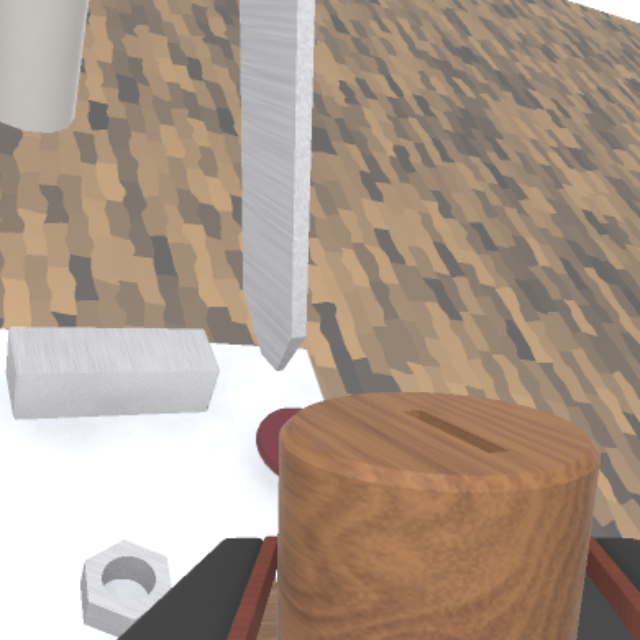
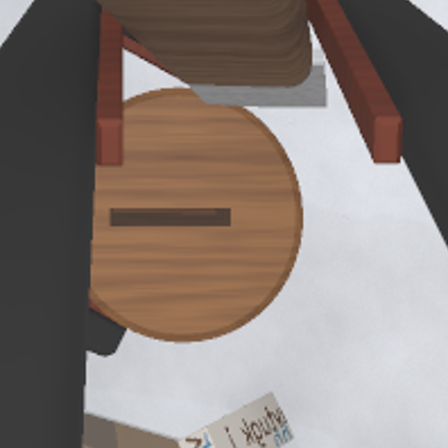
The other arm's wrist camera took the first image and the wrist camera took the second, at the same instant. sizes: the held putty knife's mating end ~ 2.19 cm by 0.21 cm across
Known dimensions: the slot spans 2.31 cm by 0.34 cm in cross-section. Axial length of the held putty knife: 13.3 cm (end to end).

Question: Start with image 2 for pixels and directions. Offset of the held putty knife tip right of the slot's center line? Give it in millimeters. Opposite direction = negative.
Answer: 18.6
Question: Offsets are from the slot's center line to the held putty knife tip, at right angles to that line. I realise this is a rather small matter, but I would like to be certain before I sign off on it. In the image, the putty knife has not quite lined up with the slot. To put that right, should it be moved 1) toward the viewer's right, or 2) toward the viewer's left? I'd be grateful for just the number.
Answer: 2
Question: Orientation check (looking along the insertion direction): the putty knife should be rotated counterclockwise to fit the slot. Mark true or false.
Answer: True
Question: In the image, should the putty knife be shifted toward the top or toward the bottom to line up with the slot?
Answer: Toward the bottom
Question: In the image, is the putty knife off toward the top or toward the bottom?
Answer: Top
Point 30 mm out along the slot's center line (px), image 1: [468, 219]
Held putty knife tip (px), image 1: [272, 362]
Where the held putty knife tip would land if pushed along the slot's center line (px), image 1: [271, 410]
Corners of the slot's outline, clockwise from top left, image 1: [402, 411], [420, 409], [509, 450], [489, 453]
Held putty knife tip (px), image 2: [268, 104]
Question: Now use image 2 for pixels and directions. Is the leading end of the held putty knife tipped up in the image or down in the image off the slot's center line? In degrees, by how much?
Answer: 4.4° down
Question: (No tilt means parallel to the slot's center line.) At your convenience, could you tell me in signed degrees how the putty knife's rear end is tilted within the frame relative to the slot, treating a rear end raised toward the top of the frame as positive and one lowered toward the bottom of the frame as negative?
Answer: +4.4°
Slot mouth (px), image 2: [170, 217]
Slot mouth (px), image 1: [451, 429]
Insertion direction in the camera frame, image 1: [-0.05, 0.96, 0.29]
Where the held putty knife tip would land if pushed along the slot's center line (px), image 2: [263, 105]
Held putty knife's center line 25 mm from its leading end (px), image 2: [260, 88]
